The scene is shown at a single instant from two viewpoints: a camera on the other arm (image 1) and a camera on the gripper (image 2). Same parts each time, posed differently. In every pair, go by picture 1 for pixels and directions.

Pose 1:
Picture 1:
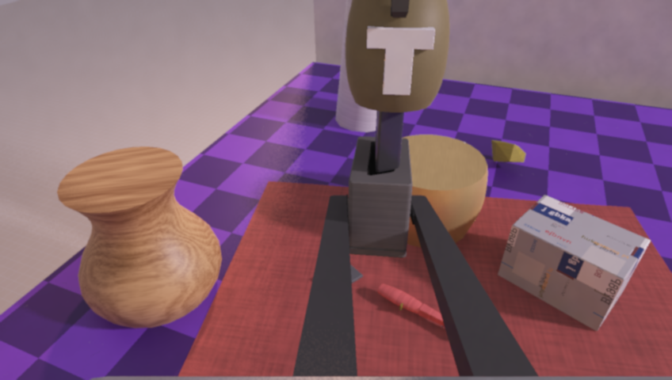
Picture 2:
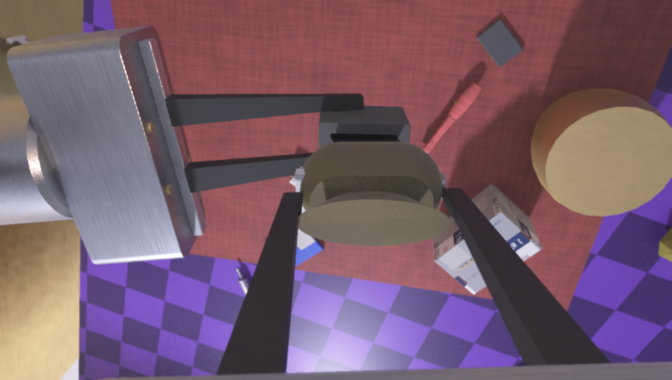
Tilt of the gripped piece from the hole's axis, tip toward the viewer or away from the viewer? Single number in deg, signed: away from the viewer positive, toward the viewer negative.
+2
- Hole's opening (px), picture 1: x=381, y=157

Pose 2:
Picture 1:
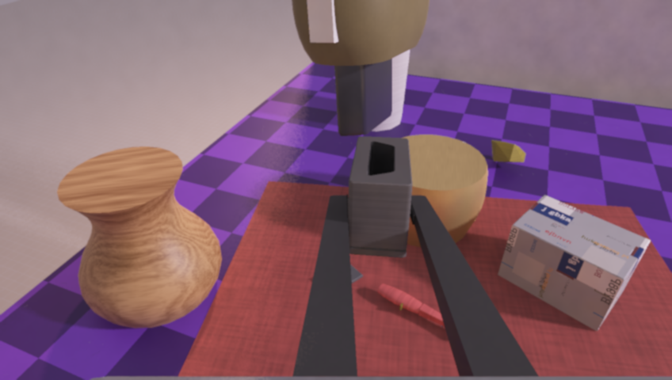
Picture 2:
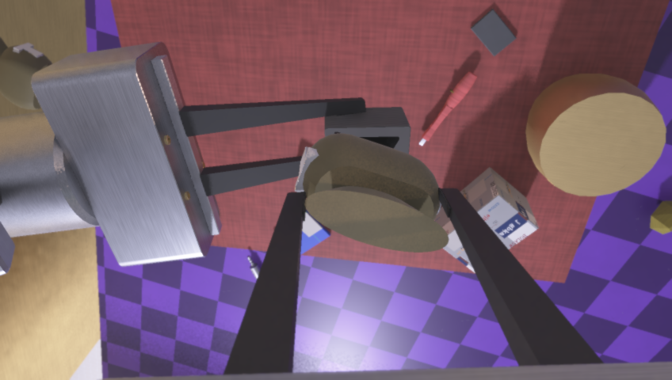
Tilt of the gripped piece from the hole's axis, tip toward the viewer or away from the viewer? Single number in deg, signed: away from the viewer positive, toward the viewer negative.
0
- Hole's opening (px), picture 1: x=381, y=157
